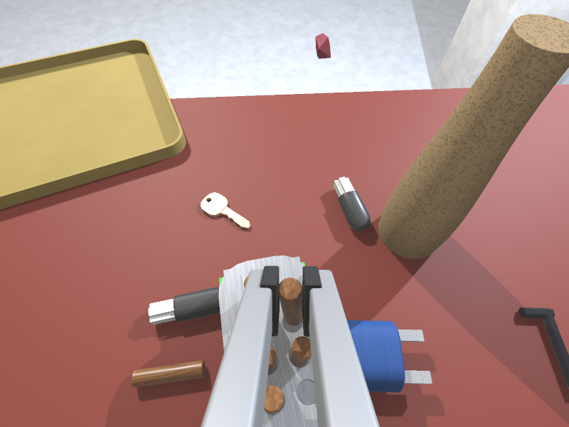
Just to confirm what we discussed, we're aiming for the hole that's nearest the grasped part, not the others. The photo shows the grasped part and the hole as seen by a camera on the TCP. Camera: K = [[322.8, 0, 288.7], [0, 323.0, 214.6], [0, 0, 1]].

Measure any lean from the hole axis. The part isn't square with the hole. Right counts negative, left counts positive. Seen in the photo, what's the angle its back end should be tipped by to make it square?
-4°
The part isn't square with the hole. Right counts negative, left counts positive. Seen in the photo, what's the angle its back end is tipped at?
4°
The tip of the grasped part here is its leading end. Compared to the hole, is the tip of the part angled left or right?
Right.
